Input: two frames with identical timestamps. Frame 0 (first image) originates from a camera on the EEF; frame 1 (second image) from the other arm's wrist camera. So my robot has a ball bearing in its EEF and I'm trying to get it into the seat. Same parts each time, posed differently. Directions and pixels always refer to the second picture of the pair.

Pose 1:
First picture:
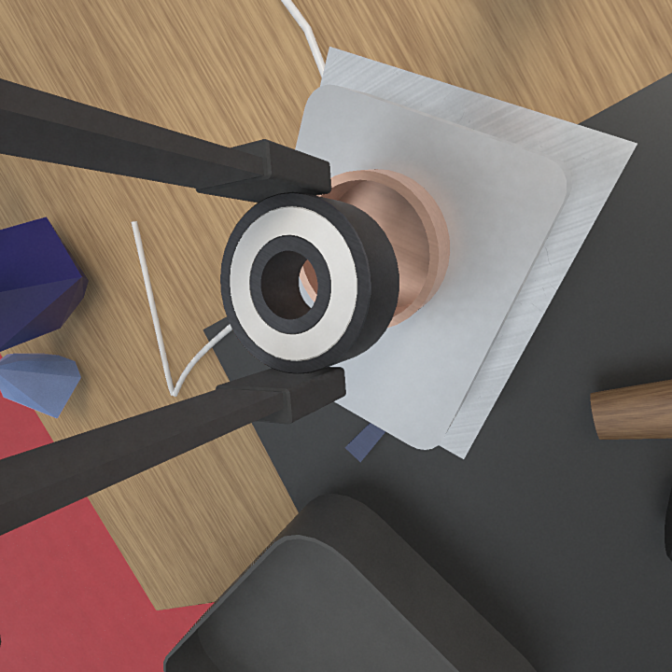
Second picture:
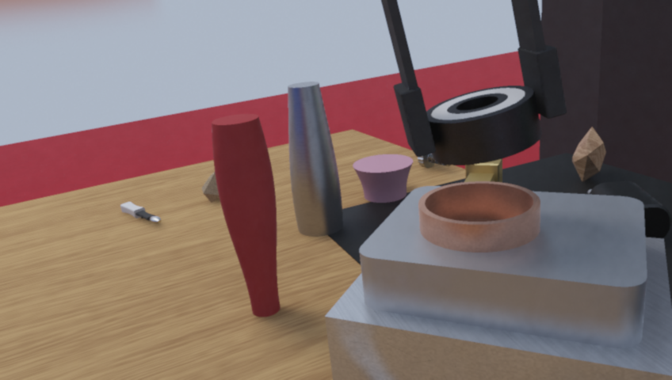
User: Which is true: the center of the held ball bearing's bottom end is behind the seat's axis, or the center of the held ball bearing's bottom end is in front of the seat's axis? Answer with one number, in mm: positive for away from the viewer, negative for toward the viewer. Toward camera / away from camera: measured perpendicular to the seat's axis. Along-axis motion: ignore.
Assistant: 0.9
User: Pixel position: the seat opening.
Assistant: (477, 200)
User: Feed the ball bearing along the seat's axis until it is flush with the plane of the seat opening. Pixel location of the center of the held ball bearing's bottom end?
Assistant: (486, 200)

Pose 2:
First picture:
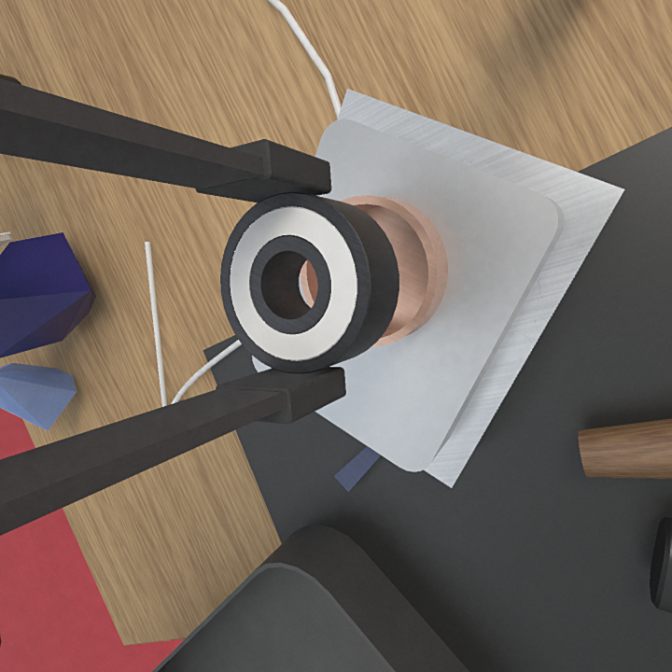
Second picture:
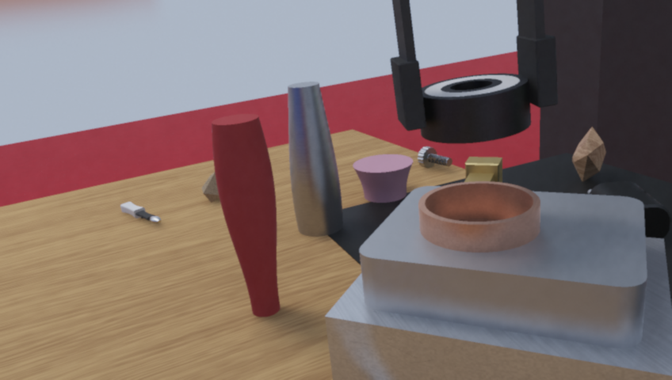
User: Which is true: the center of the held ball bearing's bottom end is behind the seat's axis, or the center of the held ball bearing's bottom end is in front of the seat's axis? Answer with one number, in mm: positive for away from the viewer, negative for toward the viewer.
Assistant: 2.8
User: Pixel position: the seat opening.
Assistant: (477, 200)
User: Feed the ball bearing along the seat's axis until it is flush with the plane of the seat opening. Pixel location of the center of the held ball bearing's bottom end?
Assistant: (476, 198)

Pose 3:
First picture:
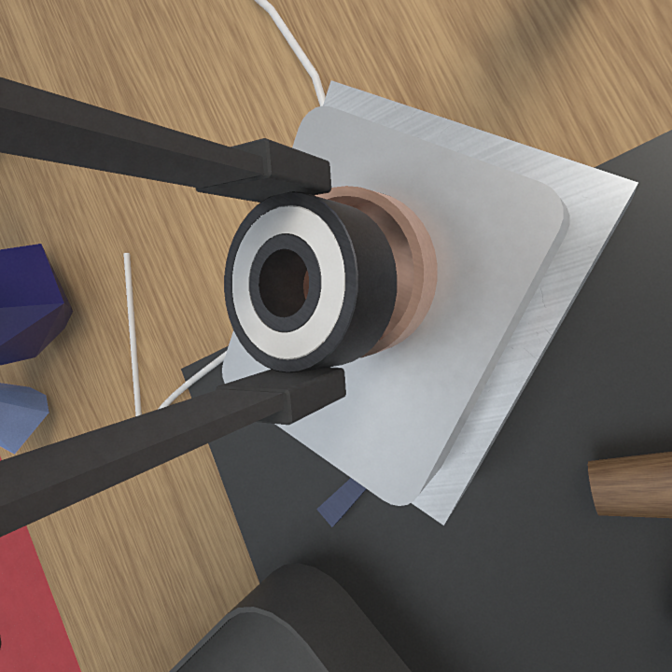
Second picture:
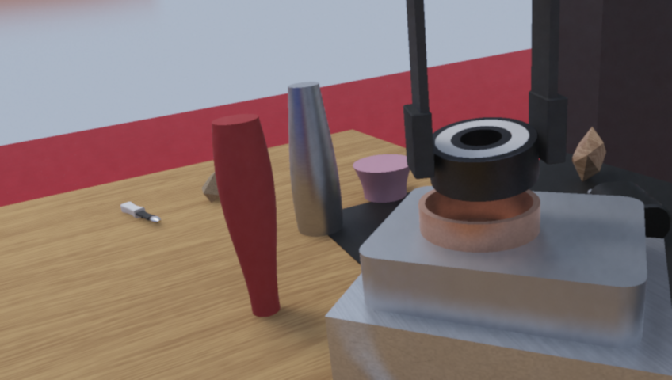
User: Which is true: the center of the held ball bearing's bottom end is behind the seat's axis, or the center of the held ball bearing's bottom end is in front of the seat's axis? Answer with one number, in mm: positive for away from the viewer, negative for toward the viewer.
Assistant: 1.6
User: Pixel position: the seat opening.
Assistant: (477, 200)
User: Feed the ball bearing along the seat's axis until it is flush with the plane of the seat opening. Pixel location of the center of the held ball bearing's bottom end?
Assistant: (484, 199)

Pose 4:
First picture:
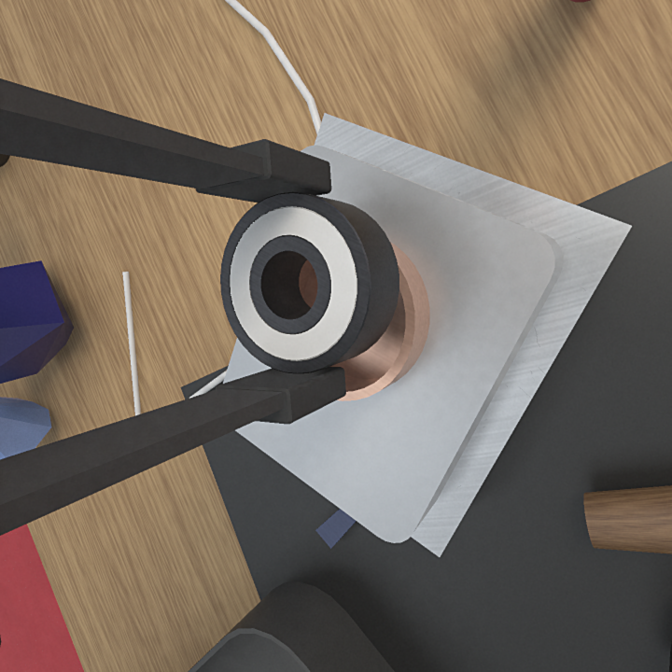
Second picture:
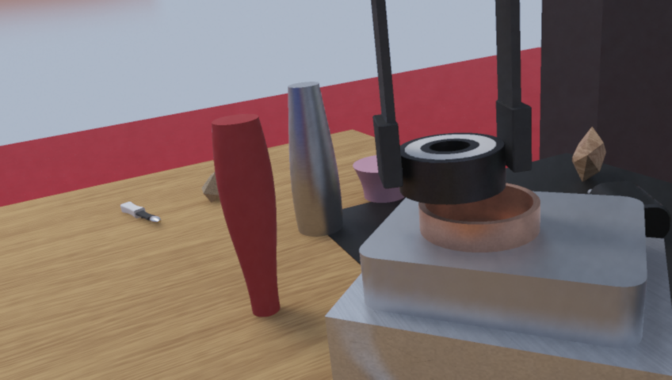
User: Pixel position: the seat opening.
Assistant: (477, 200)
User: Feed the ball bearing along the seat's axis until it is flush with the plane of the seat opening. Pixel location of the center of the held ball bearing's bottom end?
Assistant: (452, 201)

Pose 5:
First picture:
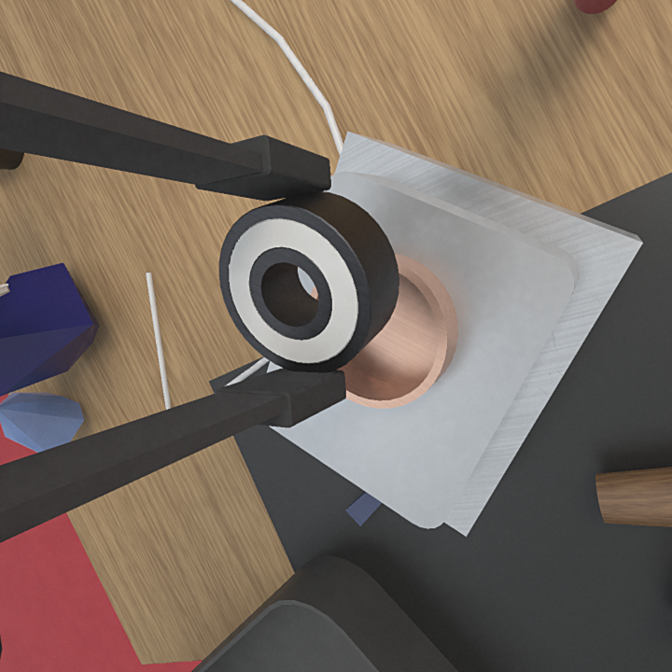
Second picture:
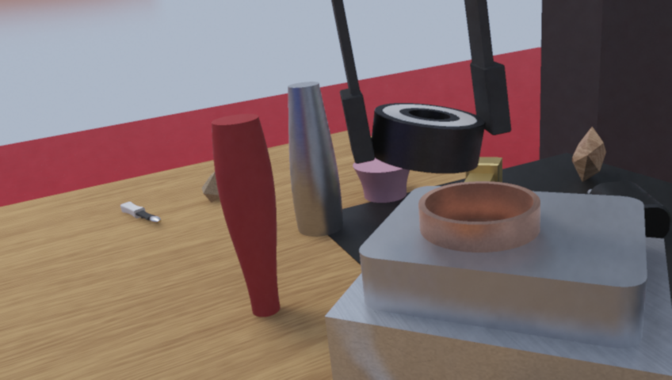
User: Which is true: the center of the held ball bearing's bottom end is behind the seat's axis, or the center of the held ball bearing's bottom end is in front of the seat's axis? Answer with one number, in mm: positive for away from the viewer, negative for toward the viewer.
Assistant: -5.6
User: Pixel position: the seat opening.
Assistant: (477, 200)
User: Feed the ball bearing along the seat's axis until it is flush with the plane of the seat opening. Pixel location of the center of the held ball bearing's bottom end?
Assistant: (426, 207)
